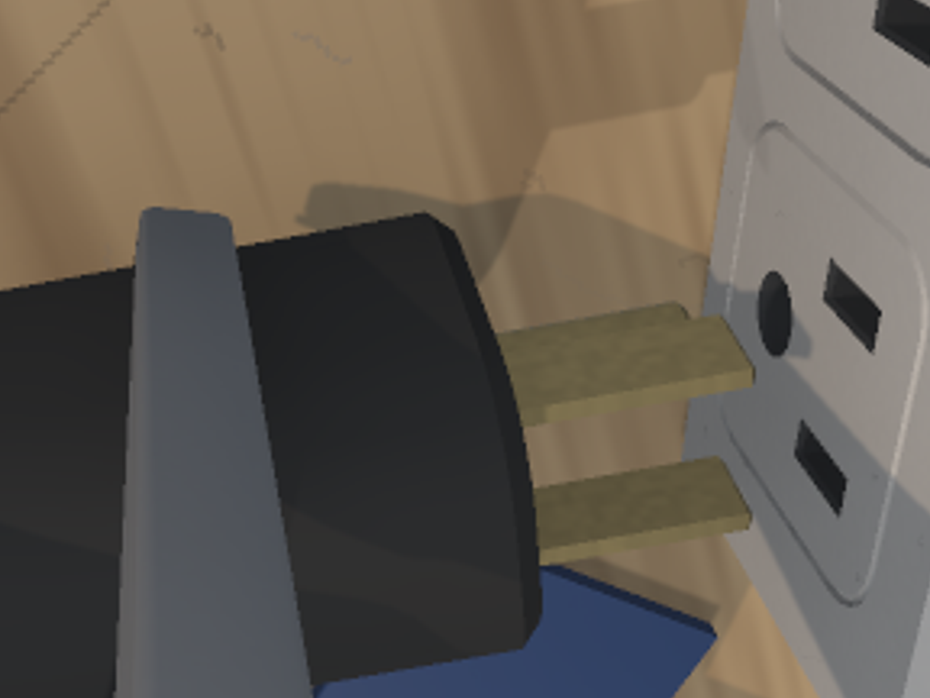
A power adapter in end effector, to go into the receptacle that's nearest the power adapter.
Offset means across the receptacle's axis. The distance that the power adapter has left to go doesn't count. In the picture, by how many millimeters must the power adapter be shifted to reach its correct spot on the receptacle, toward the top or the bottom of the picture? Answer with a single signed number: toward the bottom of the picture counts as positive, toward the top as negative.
-1.6 mm
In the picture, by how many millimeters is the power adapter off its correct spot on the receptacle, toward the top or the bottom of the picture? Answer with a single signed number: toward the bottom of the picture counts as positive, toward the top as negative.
+1.6 mm
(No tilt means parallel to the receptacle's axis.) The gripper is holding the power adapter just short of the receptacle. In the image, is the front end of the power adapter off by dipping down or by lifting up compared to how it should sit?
up
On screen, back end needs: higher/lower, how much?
Higher, 8°
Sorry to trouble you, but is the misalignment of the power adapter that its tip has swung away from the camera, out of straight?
No
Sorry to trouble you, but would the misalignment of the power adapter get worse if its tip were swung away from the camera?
No
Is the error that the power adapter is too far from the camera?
Yes
